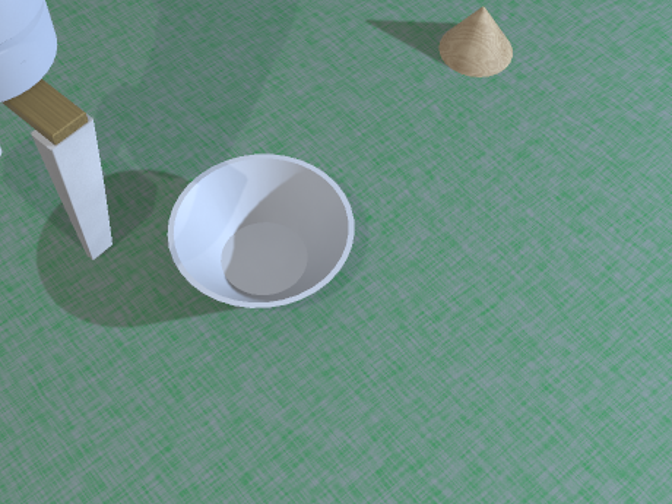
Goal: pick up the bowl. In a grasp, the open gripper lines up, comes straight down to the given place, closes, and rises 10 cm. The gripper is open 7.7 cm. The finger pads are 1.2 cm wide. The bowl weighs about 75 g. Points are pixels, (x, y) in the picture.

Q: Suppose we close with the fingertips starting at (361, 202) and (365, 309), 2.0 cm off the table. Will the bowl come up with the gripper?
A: No.
